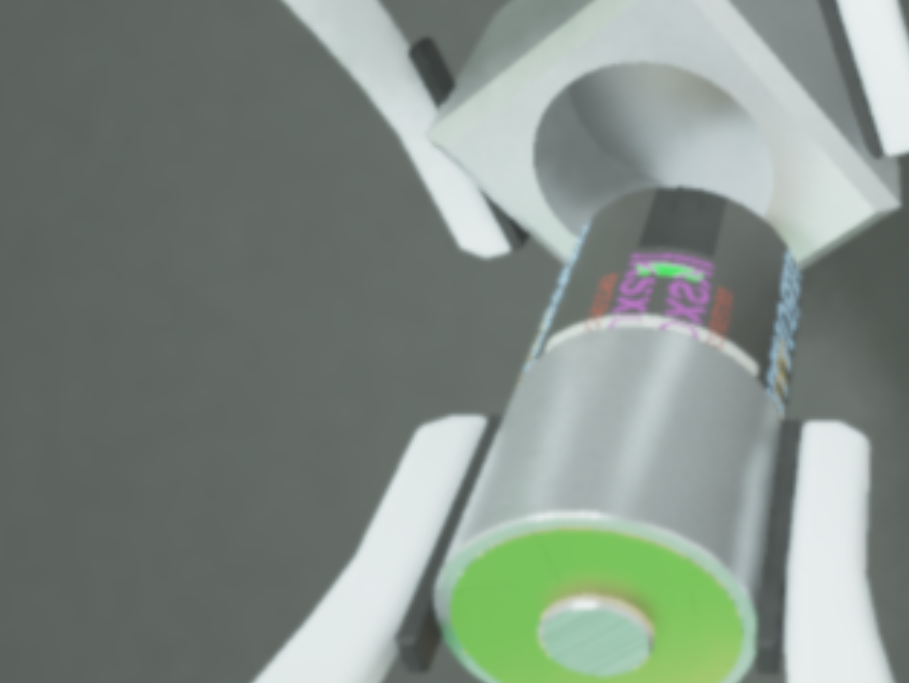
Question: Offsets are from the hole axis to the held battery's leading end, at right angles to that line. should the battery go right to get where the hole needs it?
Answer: no

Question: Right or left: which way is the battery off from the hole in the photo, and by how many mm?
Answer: Right, 6 mm

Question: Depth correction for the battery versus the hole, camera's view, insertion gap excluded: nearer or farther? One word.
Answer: nearer

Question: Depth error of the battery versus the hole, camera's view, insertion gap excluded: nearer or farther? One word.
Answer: farther

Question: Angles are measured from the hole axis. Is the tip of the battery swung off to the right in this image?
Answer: Yes.
